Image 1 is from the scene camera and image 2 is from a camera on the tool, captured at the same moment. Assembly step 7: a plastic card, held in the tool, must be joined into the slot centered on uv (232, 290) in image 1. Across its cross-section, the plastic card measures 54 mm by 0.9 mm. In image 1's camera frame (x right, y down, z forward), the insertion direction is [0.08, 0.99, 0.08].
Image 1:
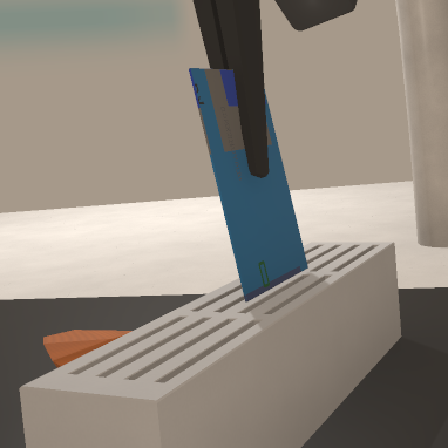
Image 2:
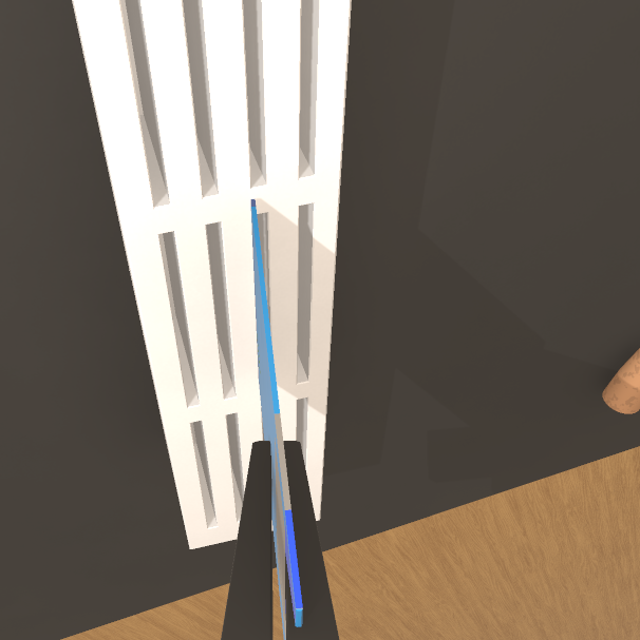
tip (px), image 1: (279, 283)
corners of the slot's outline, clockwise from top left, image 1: (190, 310), (261, 273), (268, 274), (197, 311)
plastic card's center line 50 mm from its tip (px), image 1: (249, 159)
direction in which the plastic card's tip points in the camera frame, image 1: [0.24, 0.97, 0.00]
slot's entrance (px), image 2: (182, 330)
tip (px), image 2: (256, 299)
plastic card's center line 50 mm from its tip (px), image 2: (276, 486)
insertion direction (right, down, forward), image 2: [-0.20, -0.75, 0.63]
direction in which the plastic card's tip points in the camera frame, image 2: [-0.03, -0.77, 0.63]
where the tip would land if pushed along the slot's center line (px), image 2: (255, 294)
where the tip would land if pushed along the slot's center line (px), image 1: (279, 287)
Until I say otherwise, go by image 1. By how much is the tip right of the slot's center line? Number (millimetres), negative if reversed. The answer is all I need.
18.5
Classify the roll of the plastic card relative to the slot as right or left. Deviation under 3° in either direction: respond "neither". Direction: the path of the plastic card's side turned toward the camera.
neither
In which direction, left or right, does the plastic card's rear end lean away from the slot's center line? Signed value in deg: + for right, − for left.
-9
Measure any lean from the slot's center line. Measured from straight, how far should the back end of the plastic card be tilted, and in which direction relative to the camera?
5°, toward the camera
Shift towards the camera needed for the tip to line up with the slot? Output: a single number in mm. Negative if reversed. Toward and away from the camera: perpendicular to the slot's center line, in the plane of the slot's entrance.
-2.8
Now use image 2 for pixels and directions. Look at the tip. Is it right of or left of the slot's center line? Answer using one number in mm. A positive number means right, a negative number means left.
18.3
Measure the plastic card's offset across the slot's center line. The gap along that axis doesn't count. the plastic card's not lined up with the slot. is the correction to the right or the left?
to the left
